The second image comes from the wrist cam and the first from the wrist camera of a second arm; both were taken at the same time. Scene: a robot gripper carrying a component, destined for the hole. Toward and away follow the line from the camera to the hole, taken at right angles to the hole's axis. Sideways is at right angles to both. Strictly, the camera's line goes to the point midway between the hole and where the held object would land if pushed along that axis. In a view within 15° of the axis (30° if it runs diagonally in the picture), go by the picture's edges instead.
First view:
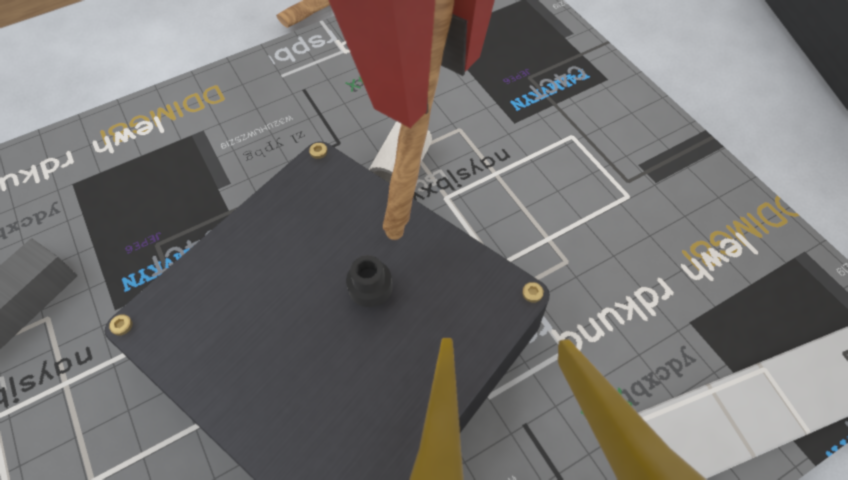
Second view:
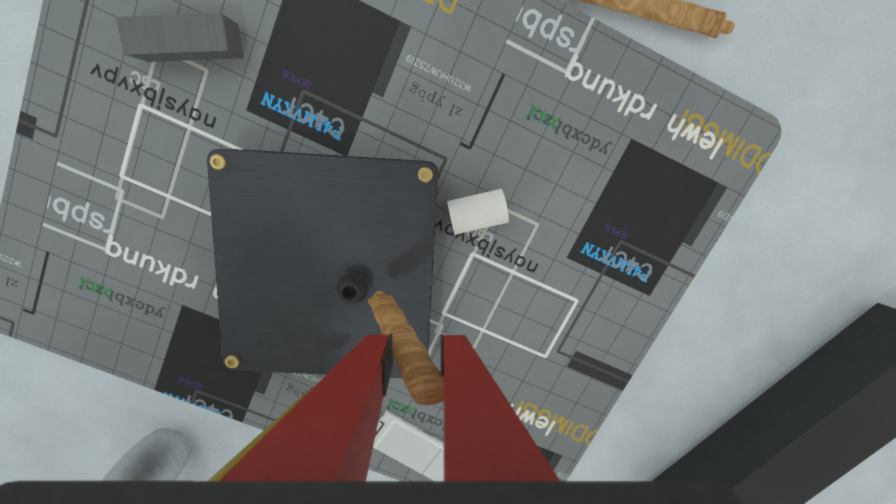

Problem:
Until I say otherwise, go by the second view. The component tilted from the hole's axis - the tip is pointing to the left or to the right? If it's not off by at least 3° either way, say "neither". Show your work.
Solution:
Tip at (379, 296)
50 mm back along its center line: (407, 348)
If it were straight, that would be at (355, 351)
The difference has a component of 44.4 px to the right
At about 3.15 px/mm, that's 44.4 / 3.15 = 14.1 mm
Its tail end leans asin(14.1 / 50) = 16° that way, so its tip points to the left
Final answer: Left
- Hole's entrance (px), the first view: (366, 269)
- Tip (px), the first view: (393, 234)
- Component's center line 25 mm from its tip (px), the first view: (405, 171)
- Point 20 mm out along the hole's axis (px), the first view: (359, 234)
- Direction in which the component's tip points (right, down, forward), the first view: [-0.17, 0.72, 0.68]
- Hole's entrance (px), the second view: (349, 293)
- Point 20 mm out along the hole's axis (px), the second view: (337, 310)
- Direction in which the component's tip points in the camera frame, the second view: [-0.33, -0.23, 0.91]
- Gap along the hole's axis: 2.6 mm
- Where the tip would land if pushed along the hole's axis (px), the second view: (380, 294)
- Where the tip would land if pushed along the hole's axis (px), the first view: (394, 239)
